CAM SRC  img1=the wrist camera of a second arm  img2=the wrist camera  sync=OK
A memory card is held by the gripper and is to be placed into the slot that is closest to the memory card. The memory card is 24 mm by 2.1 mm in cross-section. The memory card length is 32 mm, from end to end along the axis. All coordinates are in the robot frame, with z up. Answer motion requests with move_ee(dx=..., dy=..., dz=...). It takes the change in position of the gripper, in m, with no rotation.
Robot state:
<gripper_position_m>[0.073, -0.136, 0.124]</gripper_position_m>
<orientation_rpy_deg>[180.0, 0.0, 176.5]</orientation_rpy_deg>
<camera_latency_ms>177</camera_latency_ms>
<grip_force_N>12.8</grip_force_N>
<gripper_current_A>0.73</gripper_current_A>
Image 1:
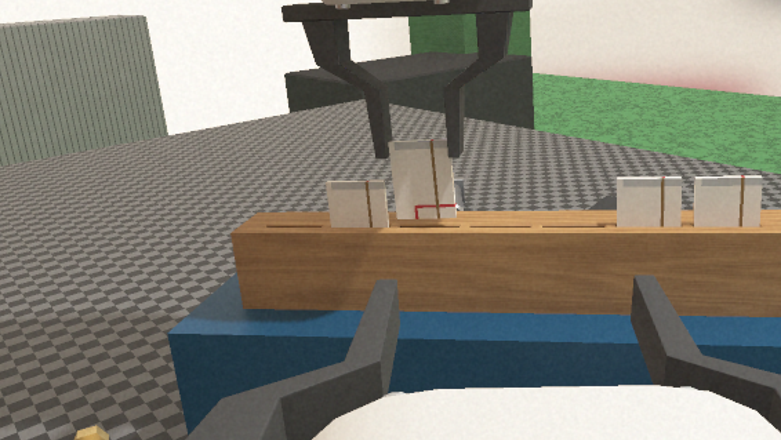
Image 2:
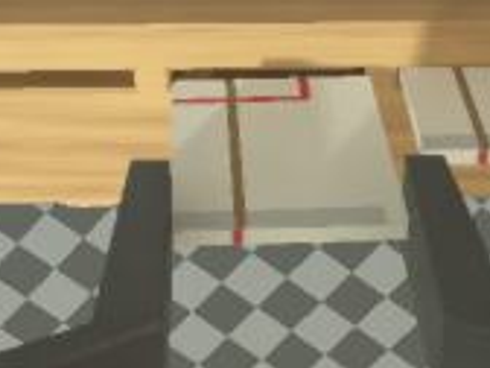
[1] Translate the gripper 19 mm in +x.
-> move_ee(dx=0.019, dy=0.000, dz=0.000)
